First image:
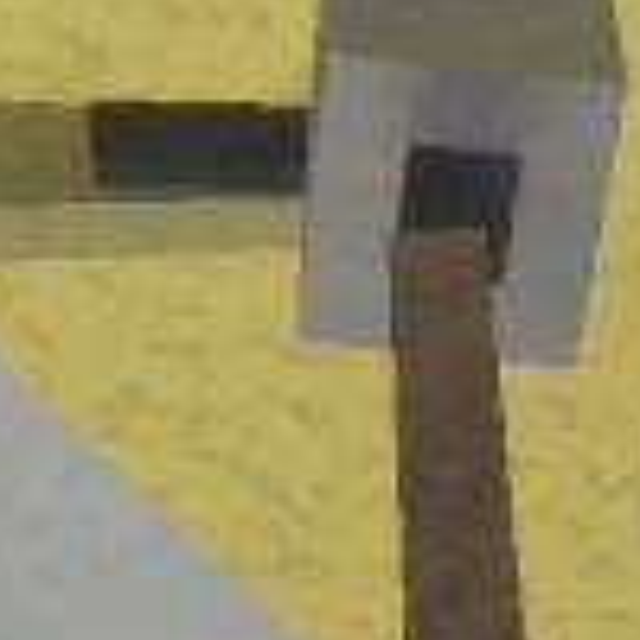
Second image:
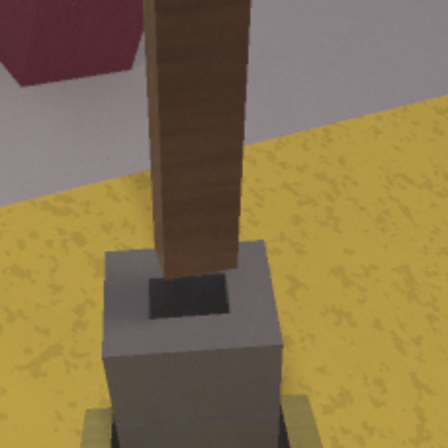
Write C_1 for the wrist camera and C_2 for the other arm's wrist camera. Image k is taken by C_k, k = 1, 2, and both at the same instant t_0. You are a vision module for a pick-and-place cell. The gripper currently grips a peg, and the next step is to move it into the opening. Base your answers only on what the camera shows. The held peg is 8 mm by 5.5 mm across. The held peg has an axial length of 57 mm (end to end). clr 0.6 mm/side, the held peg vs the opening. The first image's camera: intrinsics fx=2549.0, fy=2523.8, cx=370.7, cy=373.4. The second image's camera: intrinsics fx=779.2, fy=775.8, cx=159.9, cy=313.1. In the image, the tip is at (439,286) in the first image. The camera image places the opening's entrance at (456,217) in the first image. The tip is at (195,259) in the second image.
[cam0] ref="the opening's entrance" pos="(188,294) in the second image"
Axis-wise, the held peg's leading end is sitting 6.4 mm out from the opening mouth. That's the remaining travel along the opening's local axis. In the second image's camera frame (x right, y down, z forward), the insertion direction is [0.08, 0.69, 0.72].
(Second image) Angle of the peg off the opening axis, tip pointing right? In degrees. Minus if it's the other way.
-3
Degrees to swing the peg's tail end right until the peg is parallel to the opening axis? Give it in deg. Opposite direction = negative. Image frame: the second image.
-3
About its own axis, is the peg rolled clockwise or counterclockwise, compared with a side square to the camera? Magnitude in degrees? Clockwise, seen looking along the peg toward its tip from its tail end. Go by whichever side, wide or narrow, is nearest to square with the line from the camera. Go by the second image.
14° counterclockwise
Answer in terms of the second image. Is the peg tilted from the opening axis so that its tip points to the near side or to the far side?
Near side
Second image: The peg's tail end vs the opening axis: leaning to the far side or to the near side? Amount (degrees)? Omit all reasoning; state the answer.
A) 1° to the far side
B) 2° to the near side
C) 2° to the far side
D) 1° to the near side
C
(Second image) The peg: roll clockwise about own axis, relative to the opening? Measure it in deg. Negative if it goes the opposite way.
-10
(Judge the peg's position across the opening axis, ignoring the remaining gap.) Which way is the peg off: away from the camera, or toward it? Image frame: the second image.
toward
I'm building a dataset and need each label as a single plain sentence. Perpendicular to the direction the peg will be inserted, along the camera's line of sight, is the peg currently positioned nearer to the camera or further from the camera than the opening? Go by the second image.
It is positioned nearer to the camera.
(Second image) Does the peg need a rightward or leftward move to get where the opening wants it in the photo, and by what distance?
Leftward, 1.1 mm
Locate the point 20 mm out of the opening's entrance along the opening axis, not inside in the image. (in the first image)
(464,405)
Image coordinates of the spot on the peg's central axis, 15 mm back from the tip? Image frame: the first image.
(451,446)
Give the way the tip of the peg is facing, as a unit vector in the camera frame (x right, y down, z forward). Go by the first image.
[-0.02, -0.59, 0.81]
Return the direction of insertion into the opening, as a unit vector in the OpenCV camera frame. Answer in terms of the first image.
[0.01, -0.55, 0.84]
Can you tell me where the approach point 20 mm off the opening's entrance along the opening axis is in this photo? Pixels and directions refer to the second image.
(177,151)
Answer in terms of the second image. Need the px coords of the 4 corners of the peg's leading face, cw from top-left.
(154,249), (223,238), (237,269), (164,281)
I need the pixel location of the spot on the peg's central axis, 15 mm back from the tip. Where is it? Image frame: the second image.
(195,140)
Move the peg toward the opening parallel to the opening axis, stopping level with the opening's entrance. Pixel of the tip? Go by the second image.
(197,299)
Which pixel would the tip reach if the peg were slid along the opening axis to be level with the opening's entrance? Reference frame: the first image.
(438,231)
